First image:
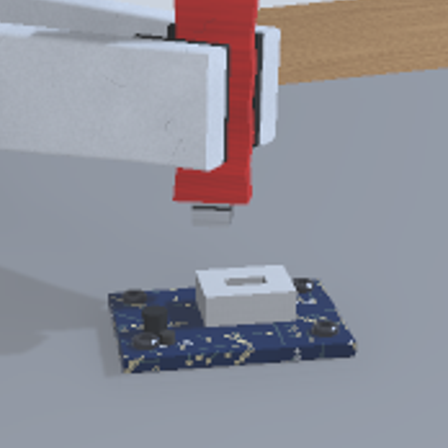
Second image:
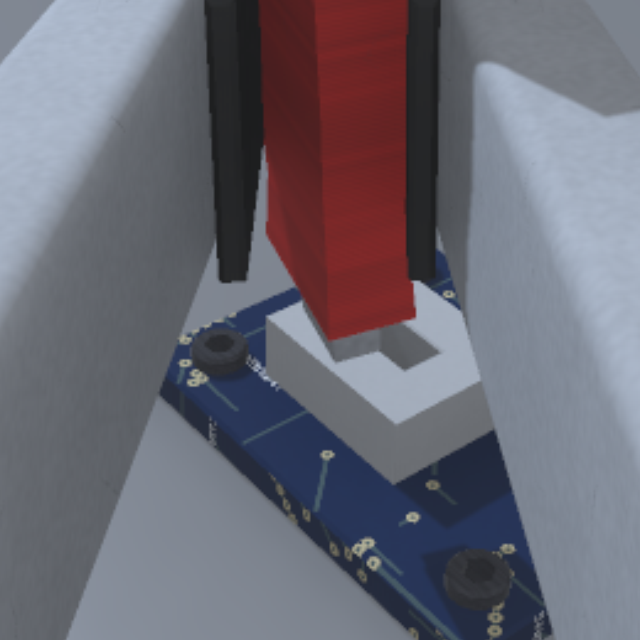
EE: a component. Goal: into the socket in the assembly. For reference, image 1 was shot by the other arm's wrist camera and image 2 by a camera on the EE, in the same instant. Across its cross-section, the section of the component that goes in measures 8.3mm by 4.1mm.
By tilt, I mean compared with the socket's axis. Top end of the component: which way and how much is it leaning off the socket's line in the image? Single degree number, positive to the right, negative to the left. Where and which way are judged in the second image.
-3°
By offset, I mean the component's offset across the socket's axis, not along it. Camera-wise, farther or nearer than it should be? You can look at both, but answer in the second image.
Nearer
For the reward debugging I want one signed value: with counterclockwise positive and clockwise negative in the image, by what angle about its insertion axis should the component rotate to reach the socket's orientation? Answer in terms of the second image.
18°
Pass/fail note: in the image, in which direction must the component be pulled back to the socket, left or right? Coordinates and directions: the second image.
Right
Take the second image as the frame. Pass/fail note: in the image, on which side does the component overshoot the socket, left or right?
Left
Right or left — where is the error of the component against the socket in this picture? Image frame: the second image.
Left
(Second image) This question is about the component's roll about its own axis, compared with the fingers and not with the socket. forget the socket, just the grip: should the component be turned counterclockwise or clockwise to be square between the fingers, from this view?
clockwise
